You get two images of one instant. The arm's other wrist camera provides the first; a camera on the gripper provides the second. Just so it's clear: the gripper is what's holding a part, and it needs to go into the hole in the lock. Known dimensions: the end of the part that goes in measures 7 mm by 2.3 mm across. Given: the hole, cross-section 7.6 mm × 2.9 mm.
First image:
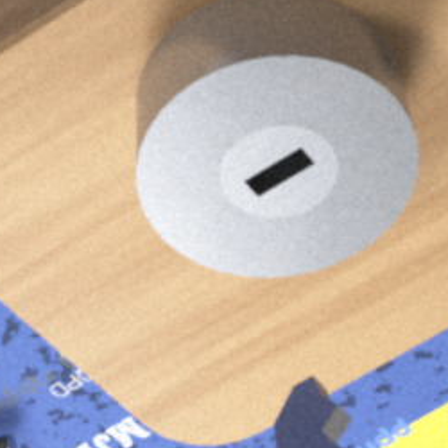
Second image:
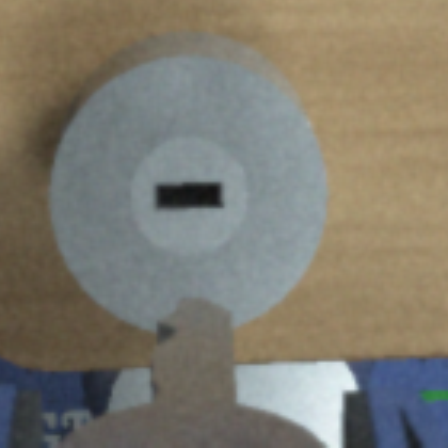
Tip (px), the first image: (309, 387)
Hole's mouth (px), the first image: (279, 172)
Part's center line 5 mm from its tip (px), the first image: (316, 429)
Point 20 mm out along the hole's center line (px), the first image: (296, 303)
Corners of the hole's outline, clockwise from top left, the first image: (243, 181), (300, 147), (315, 163), (258, 196)
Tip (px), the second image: (192, 310)
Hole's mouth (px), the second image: (188, 195)
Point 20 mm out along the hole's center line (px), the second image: (193, 261)
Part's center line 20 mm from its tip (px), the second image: (192, 420)
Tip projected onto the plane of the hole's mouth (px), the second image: (184, 199)
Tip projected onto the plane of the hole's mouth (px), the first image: (281, 167)
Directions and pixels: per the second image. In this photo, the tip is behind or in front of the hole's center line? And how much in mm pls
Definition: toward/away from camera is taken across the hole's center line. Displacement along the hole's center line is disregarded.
0 mm
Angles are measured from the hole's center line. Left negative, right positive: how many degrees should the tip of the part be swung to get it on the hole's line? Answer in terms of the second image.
-2°
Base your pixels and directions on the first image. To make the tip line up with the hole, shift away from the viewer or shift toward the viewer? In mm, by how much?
Away, 1 mm
